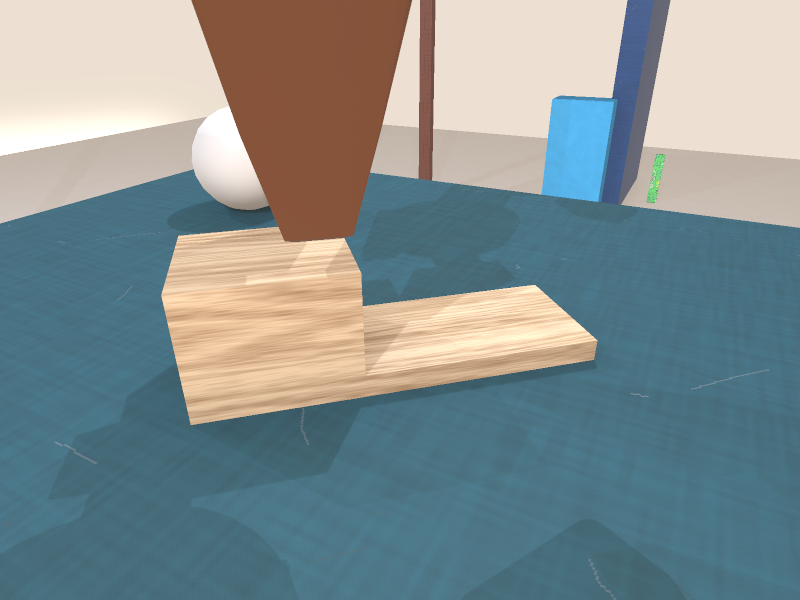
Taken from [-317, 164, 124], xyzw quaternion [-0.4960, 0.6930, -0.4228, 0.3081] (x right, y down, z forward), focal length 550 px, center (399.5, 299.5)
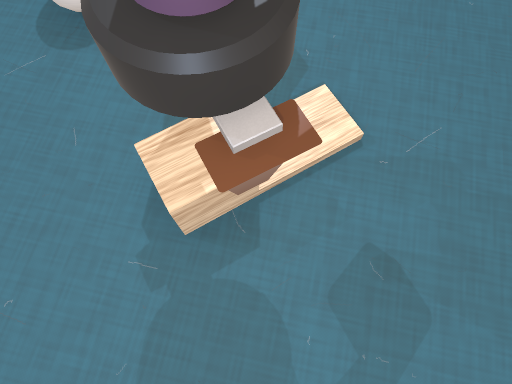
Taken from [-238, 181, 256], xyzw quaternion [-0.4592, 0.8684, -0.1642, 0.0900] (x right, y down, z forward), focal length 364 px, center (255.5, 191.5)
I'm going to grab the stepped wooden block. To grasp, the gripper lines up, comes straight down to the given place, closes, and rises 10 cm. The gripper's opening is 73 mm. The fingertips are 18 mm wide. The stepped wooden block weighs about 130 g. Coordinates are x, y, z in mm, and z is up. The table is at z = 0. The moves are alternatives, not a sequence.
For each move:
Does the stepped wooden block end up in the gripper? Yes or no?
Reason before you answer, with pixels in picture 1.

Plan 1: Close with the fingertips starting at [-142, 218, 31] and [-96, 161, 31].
Open fingertips: [68, 350] and [241, 270]
Their height above the table: 31 mm
Way in: a finger hits the stepped wooden block at [250, 232].
Answer: No

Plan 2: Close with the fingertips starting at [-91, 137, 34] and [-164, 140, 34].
Open fingertips: [295, 253] and [322, 335]
Their height above the table: 34 mm
Way in: clear.
The fingers overlap it by 17 mm from their tips.
Width at the pads: 53 mm
Once gripped, the pads press on it head-on.
Weight: about 130 g
Center of mass: [316, 318], 3 mm horizontally from the middle of where it's gripped
The pads can hold that.
Answer: Yes

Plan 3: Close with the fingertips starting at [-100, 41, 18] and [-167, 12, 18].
Open fingertips: [500, 265] and [646, 318]
Their height above the table: 18 mm
Way in: clear.
Between the pads: nothing. They close 9 mm short of it.
Answer: No
